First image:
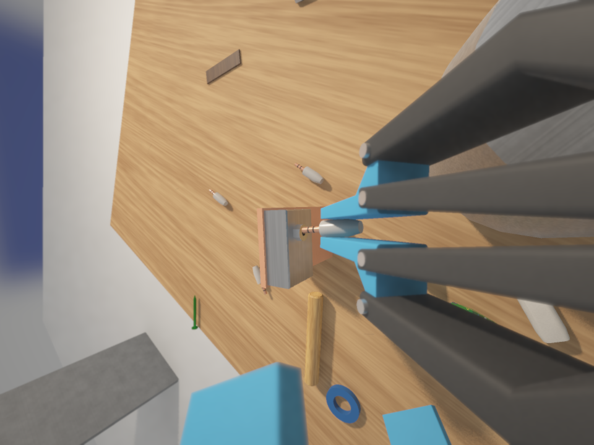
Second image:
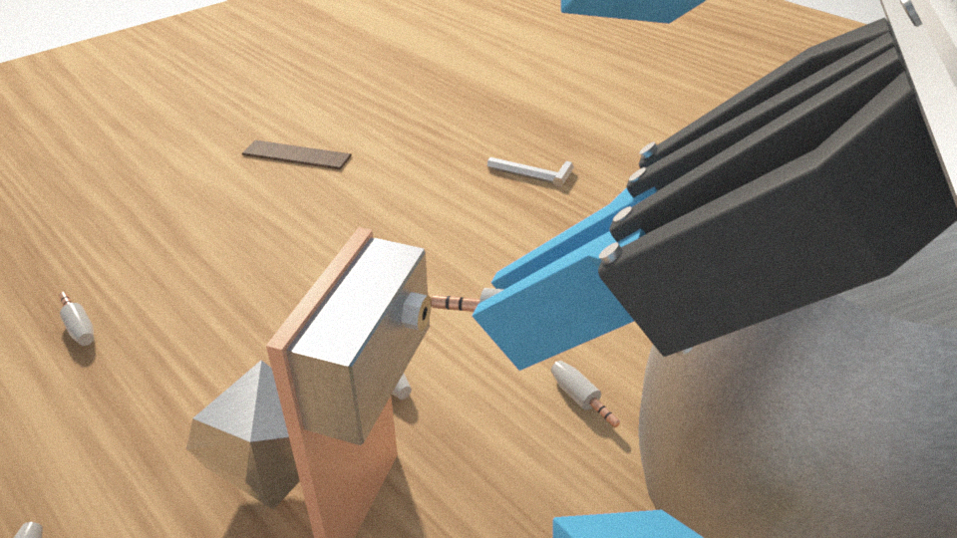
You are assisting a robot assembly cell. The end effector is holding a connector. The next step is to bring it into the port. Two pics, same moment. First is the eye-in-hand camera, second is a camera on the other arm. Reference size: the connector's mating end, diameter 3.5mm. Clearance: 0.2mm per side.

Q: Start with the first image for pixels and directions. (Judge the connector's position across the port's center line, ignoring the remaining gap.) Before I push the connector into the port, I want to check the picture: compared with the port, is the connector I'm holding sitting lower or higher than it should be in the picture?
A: higher
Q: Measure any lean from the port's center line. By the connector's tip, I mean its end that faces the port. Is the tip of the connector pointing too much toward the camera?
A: No
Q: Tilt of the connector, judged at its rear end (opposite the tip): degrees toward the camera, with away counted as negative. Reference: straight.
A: 7°
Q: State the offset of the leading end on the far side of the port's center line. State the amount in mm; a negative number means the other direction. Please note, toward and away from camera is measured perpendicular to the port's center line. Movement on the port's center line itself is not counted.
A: -3.4
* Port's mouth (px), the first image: [303, 232]
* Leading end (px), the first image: [302, 230]
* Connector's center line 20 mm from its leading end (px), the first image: [333, 228]
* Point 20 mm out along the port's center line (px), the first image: [335, 233]
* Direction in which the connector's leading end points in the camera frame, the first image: [-0.78, 0.05, 0.63]
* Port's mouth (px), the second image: [424, 313]
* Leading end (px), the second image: [431, 301]
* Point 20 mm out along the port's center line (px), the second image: [497, 330]
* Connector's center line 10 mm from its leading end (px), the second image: [468, 304]
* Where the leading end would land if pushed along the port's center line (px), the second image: [426, 300]
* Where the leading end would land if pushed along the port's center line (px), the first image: [300, 230]
